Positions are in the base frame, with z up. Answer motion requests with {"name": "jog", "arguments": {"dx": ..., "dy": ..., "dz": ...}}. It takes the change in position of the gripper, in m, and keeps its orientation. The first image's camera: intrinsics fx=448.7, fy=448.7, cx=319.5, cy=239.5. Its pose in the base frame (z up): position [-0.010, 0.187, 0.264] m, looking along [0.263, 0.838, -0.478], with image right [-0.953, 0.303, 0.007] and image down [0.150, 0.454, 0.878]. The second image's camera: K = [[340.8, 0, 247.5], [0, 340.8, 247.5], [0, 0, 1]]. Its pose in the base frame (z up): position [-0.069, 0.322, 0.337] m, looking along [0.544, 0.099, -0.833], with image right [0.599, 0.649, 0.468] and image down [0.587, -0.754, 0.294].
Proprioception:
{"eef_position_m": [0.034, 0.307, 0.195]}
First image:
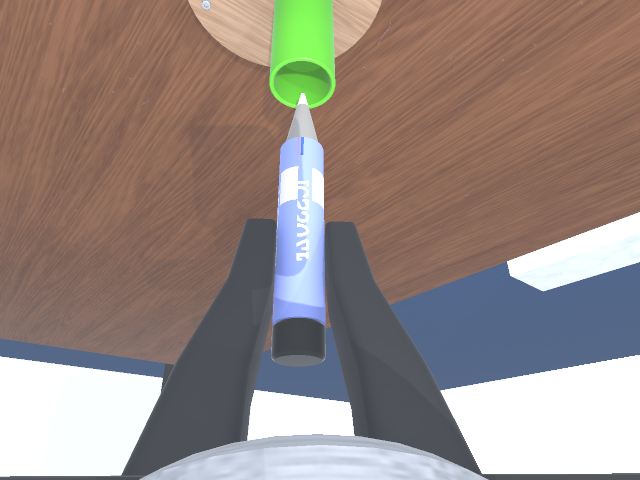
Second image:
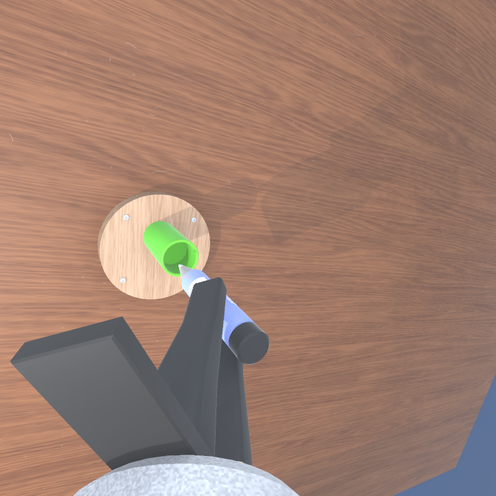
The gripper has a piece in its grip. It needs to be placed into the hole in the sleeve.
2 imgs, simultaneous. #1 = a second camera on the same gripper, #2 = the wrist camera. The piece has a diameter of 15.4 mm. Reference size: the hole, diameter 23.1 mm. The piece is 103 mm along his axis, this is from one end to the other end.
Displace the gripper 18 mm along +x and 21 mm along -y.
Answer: {"name": "jog", "arguments": {"dx": 0.018, "dy": -0.021, "dz": 0.000}}
